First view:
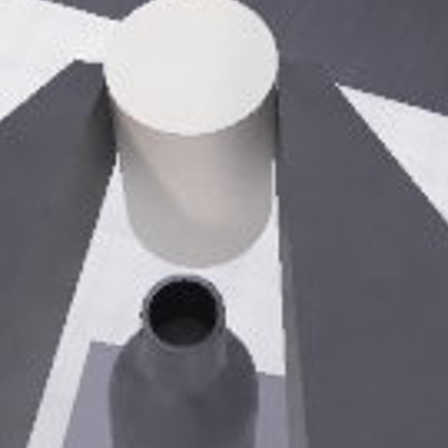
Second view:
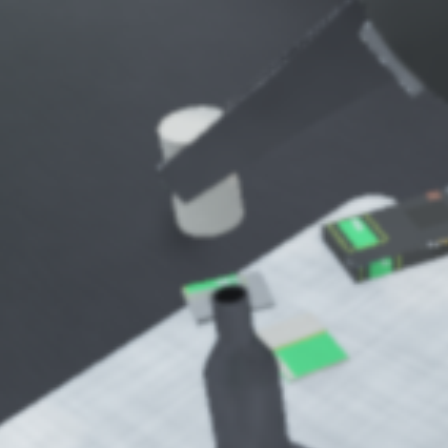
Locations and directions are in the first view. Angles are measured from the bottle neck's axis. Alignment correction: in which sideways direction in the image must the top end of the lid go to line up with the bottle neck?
Right
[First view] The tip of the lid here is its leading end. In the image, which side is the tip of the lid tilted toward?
Right
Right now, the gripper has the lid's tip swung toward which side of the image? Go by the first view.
Right
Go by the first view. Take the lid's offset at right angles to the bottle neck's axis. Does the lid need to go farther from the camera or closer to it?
Closer to the camera, by 4 mm.
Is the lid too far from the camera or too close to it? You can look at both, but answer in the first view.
Too far from the camera, by 4 mm.
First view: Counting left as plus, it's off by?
-2 mm
